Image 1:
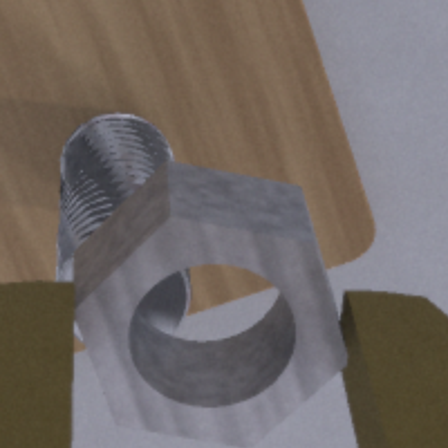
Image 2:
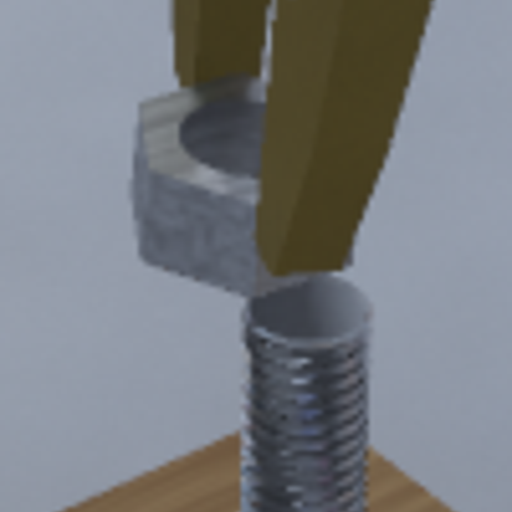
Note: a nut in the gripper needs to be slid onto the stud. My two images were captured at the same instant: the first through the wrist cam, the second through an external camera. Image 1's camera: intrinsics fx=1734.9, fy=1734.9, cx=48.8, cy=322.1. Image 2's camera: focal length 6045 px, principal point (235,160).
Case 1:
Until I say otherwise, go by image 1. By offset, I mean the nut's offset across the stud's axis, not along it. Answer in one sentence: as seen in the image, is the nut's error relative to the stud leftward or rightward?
Its error is rightward.
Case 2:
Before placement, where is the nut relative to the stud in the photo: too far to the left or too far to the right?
It's too far to the right.
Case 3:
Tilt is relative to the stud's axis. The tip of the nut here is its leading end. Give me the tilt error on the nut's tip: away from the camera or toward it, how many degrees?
Toward the camera, 4°
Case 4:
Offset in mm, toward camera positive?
3.1 mm
